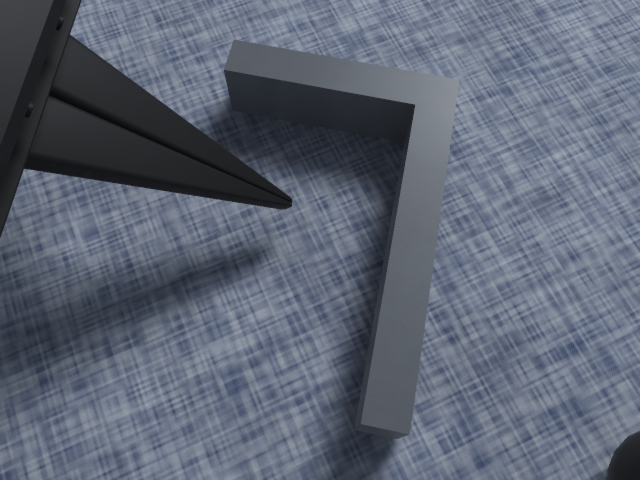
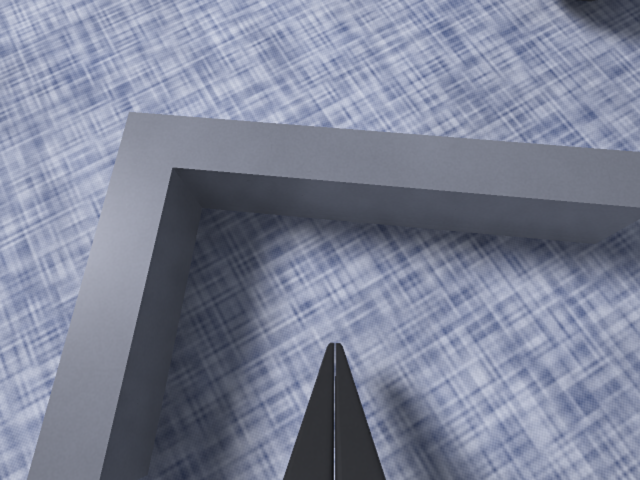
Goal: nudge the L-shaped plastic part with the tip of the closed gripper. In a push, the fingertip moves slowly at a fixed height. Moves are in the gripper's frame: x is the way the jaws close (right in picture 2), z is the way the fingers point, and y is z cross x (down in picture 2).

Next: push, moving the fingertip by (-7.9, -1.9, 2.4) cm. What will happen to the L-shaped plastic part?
It slides, and turns clockwise by about 15° (seen from above).
